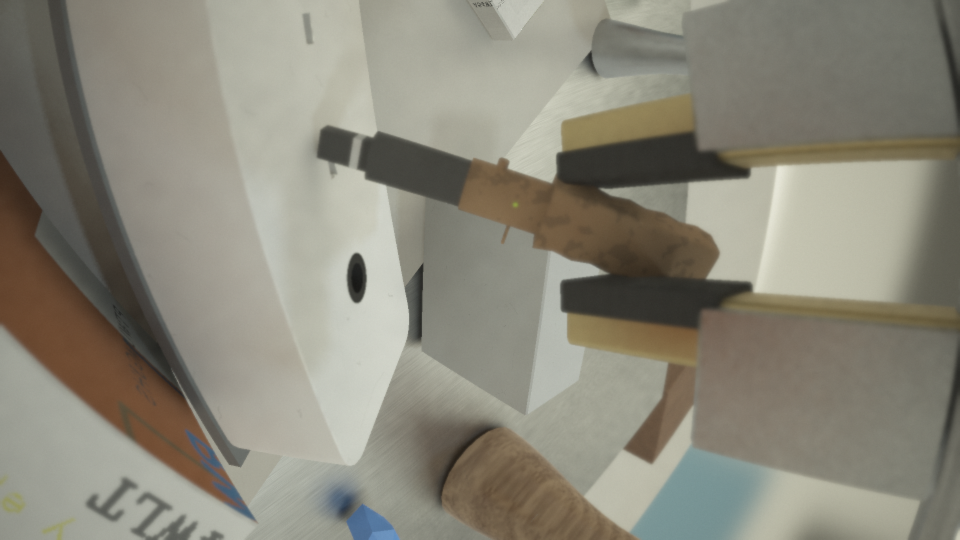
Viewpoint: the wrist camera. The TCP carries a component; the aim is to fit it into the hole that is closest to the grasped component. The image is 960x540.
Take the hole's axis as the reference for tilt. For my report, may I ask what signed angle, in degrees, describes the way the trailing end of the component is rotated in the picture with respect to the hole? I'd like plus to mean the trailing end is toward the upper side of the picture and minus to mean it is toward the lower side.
-20.2°
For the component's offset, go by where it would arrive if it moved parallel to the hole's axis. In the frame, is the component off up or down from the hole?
up
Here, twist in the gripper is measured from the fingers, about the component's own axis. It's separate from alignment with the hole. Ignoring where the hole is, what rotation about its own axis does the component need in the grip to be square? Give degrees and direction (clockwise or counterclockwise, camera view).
29.7° clockwise
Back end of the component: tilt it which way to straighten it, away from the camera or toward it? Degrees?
Toward the camera, 5.1°
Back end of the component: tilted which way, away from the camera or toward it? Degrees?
Away from the camera, 5.1°
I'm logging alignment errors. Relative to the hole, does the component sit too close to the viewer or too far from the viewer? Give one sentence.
It sits too close to the viewer.
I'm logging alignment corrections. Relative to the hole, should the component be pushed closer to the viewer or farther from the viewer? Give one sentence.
It should be pushed farther from the viewer.
